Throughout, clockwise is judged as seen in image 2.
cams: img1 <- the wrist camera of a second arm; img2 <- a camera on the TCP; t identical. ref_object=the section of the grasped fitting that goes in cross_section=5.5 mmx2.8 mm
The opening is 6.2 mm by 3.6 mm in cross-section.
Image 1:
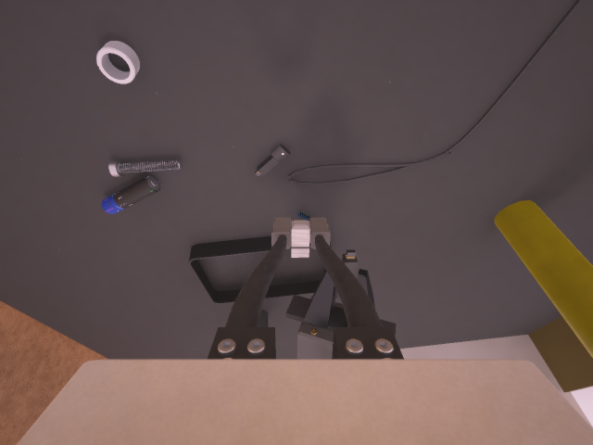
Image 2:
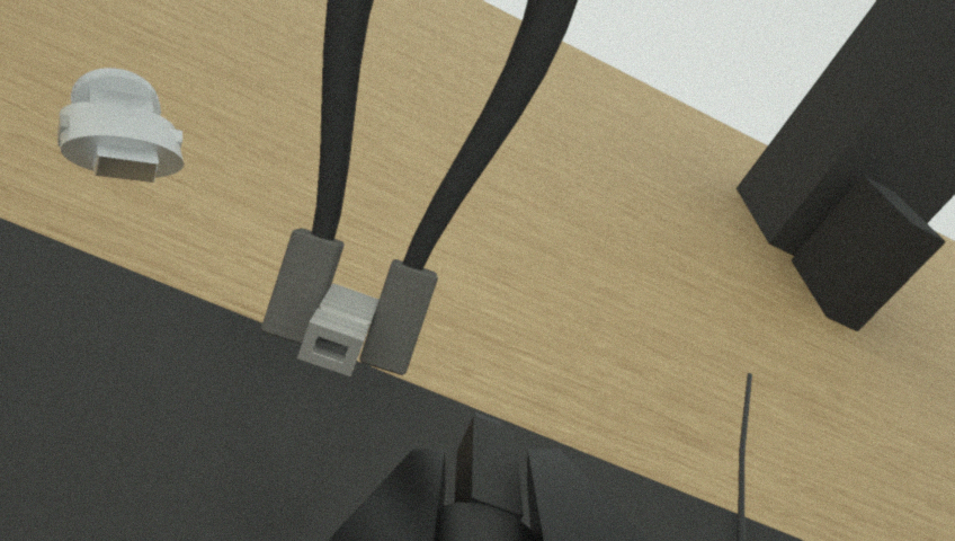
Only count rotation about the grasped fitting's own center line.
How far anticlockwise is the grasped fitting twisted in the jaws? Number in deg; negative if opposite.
-23
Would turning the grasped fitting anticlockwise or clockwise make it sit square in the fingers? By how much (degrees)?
Anticlockwise, 23°
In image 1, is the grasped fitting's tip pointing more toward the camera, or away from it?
Toward
